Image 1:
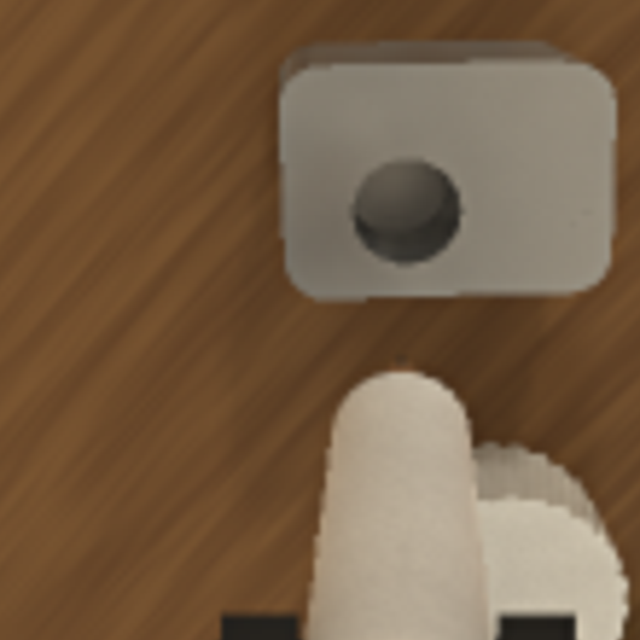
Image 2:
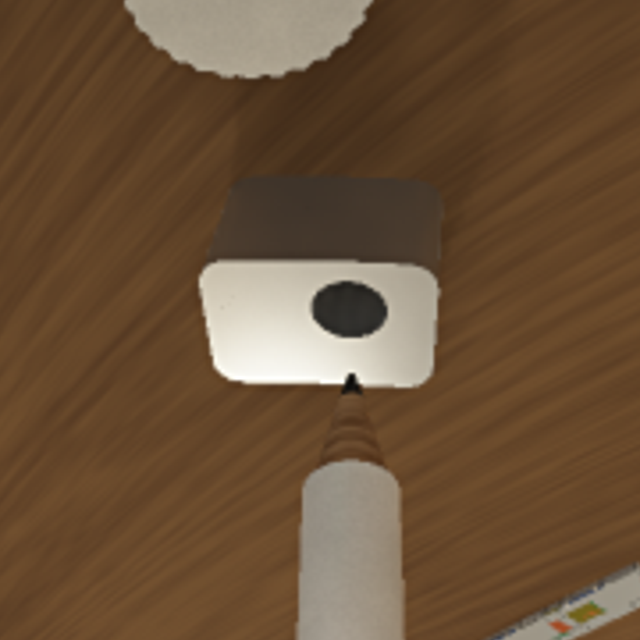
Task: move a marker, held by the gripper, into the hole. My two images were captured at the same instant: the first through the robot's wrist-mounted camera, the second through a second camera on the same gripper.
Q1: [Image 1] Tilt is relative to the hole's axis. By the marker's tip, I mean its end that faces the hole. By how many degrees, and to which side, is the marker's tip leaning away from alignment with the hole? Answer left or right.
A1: 5 degrees, right
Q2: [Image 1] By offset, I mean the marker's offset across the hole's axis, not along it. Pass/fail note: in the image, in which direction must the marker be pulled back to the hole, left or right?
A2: Right
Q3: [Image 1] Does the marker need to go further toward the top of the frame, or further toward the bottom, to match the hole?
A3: Further toward the top
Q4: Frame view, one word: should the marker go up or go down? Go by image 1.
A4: up
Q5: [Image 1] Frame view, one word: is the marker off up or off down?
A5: down
